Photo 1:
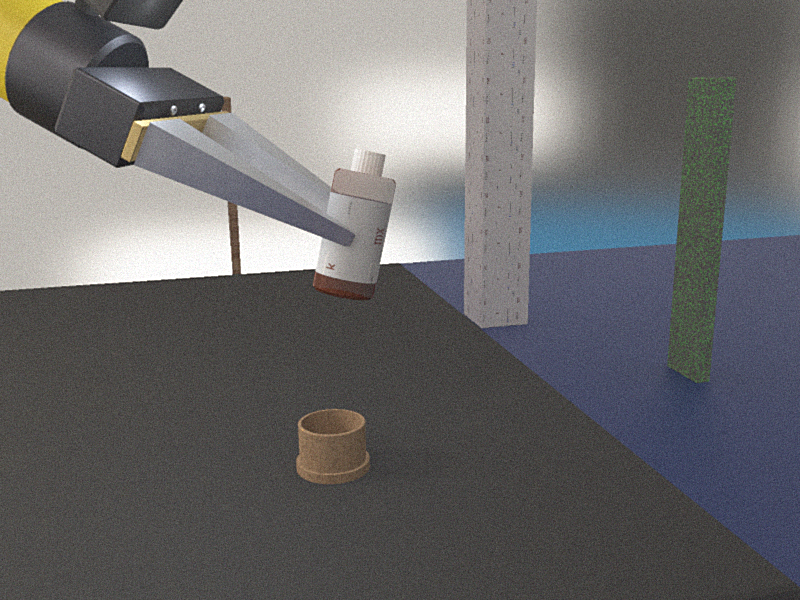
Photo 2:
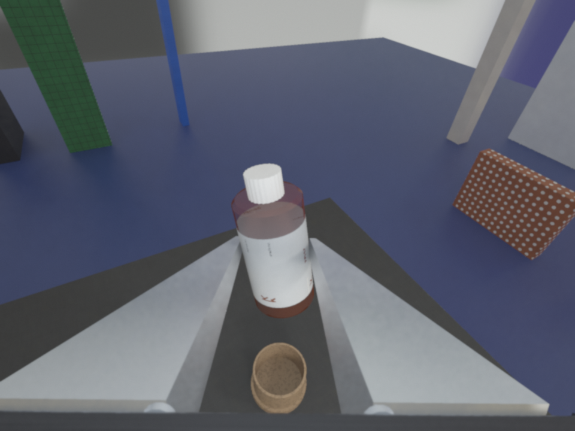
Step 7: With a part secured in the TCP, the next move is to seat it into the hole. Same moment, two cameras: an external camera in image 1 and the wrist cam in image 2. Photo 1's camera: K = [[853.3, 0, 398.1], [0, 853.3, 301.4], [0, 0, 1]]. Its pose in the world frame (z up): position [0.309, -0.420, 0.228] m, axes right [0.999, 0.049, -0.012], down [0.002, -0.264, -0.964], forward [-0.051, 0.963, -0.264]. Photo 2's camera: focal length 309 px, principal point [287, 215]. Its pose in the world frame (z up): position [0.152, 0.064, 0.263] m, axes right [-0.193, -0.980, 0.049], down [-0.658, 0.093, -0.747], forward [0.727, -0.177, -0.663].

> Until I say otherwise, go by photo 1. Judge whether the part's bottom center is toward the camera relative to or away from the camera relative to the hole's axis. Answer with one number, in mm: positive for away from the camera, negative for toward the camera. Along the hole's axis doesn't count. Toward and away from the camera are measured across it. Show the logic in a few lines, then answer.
Photo 1: bottom at [342, 294], hole at [331, 421]
Photo 2: bottom at [284, 296], hole at [279, 368]
Let g be the gap along the axis, d the offset away from photo 1's camera, and s the offset to the right in photo 1
s ≈ 8.5 mm
In photo 1 it looks 70.3 mm out along the axis: 0.92 g + 0.39 d = 70.3
In photo 2 it looks -0.3 mm across the axis (right is positive): -0.93 d - 0.38 s = -0.3
Solving: g = 77.7 mm, d = -3.2 mm
Answer: -3.2
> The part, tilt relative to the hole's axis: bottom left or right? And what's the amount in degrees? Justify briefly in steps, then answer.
Bottom at [342, 294]
50 mm back along its center line: [359, 205]
If it were straight, that would be at [339, 205]
The difference has a component of 20.2 px right
At about 1.83 px/mm, that's 20.2 / 1.83 = 11.0 mm
Its rear end leans asin(11.0 / 50) = 13° that way, so its bottom points left
Answer: Left, 13°
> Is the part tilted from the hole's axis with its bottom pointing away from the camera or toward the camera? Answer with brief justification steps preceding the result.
If it were straight, the part would be seen about 75° from end-on
It's seen about 82° from end-on
Its rear end leans 82 - 75 = 7° away from the camera, so its bottom points toward the camera
Answer: Toward
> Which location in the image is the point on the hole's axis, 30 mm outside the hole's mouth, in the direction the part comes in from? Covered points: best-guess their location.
[330, 373]
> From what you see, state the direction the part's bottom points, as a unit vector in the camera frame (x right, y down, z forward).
[-0.20, 0.97, 0.14]
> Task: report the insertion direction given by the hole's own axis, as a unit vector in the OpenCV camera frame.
[0.01, 0.96, 0.26]
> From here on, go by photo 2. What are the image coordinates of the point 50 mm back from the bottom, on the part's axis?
[272, 226]
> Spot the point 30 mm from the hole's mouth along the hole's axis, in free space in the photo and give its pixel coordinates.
[281, 349]
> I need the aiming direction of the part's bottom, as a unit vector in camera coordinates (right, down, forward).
[0.12, 0.85, 0.52]
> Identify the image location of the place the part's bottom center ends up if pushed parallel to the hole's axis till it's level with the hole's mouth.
[280, 355]
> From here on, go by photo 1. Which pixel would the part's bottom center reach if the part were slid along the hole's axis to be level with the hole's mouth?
[346, 423]
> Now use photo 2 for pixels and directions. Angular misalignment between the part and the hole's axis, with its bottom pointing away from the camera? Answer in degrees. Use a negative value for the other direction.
-10
